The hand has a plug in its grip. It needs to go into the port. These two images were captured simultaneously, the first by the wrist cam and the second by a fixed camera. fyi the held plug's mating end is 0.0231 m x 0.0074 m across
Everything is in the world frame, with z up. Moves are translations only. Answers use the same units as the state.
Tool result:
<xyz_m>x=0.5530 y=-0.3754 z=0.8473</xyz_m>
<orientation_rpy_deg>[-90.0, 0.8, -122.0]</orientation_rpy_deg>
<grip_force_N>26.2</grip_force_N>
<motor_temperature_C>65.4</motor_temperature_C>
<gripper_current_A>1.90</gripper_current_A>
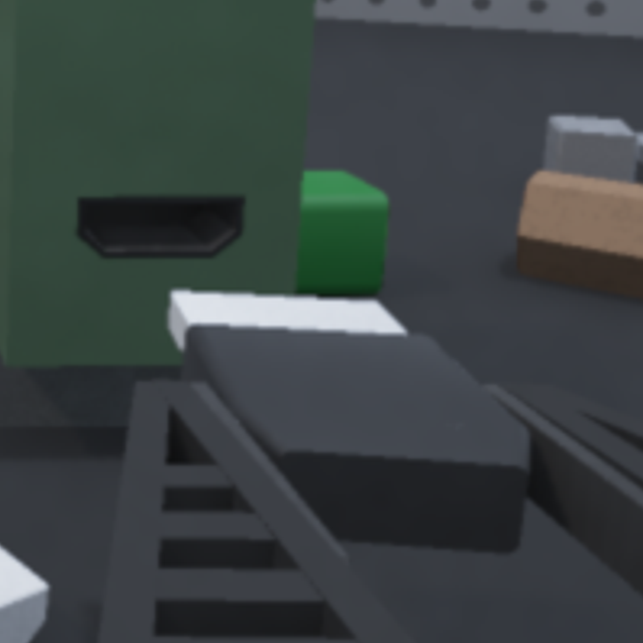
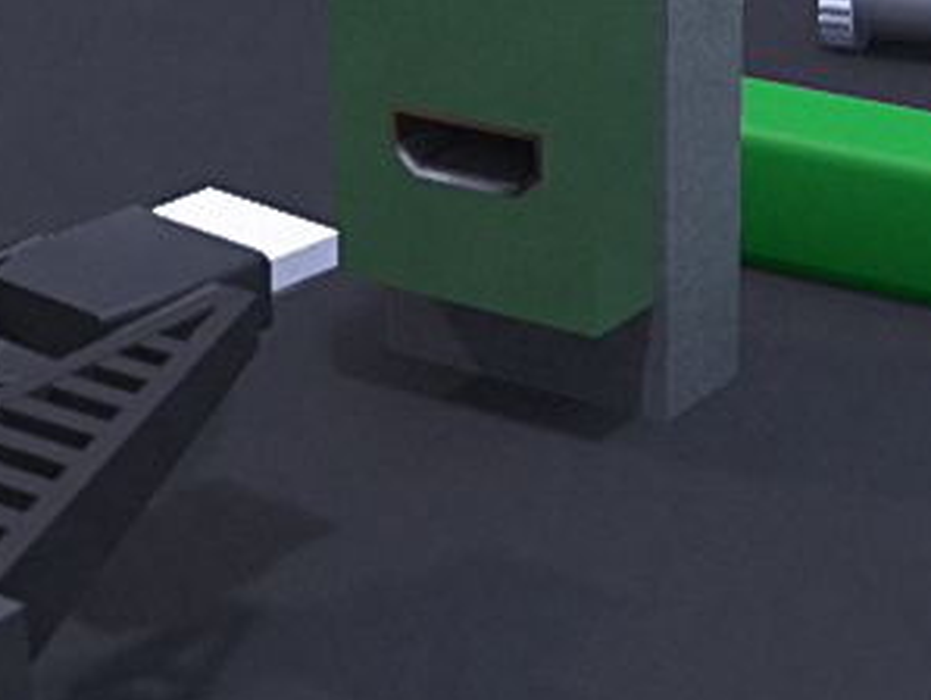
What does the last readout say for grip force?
26.2 N
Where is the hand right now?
x=0.5530 y=-0.3754 z=0.8473
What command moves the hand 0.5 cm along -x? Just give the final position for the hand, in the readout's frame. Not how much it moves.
x=0.5480 y=-0.3754 z=0.8473
